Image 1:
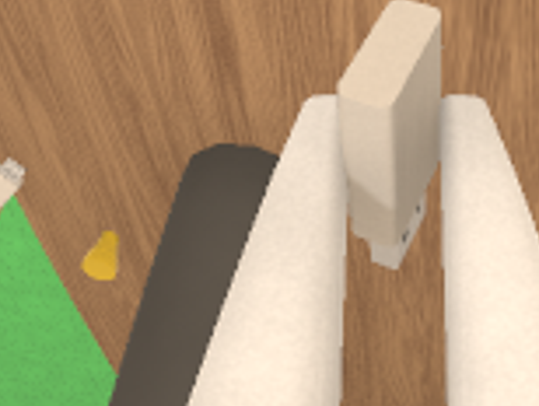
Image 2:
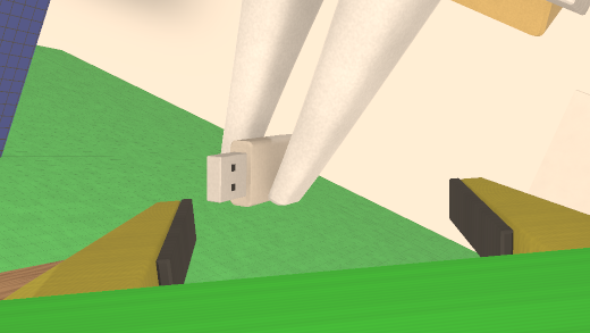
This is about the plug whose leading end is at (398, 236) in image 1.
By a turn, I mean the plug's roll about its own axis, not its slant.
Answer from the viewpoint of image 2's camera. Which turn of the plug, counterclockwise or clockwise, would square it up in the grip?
Clockwise
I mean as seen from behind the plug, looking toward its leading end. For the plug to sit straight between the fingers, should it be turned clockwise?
No
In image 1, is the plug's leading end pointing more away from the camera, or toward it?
Away
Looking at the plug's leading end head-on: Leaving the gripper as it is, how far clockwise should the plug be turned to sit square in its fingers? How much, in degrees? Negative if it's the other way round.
23
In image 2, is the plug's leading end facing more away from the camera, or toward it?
Toward
